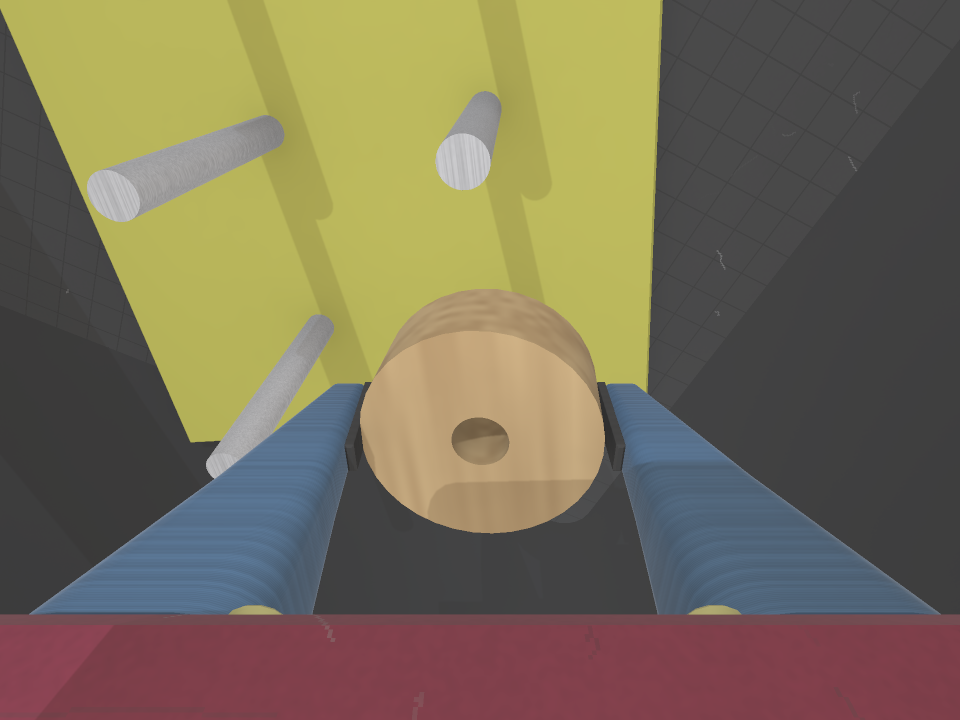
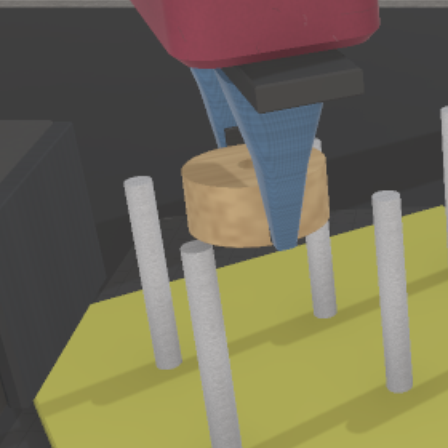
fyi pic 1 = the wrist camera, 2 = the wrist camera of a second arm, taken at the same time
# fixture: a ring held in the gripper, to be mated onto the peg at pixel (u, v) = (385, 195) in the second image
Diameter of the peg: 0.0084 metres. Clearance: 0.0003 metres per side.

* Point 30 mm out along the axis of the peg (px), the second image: (378, 98)

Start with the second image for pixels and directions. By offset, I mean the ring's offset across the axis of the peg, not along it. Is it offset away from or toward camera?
Toward

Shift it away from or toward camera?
Away
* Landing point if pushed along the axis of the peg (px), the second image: (261, 229)
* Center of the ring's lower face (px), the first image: (489, 386)
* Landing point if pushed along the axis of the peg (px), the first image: (489, 378)
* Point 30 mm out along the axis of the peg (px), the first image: (439, 219)
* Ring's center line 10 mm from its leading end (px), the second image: (256, 186)

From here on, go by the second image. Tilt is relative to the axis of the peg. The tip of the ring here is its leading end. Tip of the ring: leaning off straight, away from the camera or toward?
Toward

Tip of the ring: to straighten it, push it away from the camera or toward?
Away
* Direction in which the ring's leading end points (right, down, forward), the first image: [0.09, -0.46, 0.88]
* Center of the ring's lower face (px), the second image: (260, 220)
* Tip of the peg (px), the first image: (463, 162)
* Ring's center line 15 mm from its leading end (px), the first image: (481, 436)
